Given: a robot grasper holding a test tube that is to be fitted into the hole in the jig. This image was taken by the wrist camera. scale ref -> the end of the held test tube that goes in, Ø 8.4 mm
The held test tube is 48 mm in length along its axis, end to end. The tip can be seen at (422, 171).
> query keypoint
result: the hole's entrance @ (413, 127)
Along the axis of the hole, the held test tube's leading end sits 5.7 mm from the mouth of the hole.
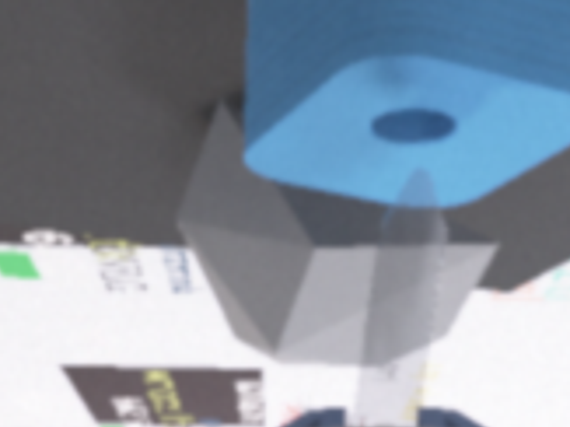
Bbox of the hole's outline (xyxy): [370, 109, 456, 144]
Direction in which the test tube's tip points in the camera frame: [0.15, -0.98, 0.14]
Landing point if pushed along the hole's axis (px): (421, 129)
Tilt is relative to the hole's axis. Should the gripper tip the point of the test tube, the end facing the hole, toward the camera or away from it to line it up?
Away from it
